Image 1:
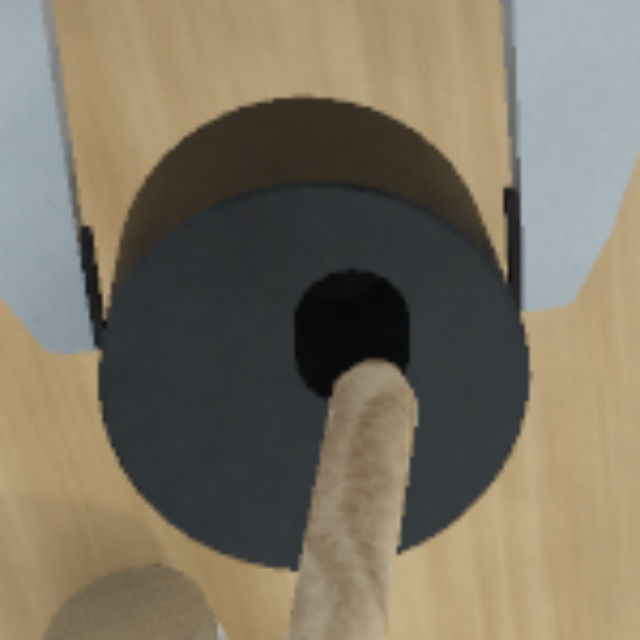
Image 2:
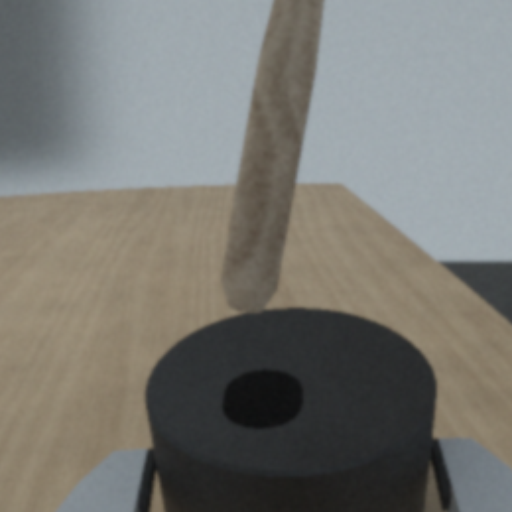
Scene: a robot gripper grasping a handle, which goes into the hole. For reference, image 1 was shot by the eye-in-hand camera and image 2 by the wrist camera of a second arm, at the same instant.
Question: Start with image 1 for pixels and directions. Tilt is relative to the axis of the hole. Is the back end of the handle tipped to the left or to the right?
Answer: left

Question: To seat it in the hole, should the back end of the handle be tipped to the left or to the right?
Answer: right
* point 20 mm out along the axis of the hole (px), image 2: [257, 296]

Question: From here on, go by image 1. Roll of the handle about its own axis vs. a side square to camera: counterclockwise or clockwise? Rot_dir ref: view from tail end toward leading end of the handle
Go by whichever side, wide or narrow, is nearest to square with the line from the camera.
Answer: counterclockwise

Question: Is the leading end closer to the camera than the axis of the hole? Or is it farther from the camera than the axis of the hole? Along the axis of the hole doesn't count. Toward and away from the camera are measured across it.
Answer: closer

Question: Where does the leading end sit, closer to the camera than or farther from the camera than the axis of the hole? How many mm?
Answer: closer, 2.3 mm

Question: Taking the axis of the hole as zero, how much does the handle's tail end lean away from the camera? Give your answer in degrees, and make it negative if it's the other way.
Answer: 17
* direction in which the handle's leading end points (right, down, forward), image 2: [-0.17, 0.94, 0.28]
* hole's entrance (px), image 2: [262, 397]
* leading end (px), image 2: [245, 307]
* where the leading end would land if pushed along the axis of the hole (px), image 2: [252, 406]
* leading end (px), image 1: [378, 385]
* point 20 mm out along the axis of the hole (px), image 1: [363, 409]
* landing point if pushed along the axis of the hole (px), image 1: [365, 318]
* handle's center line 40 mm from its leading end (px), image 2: [289, 58]
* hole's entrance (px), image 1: [352, 338]
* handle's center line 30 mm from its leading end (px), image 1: [343, 594]

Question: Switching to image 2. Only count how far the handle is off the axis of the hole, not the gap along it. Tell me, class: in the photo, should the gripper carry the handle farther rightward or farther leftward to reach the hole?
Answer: It should carry it farther rightward.

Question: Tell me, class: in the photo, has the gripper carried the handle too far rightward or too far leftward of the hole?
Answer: It has carried it too far leftward.
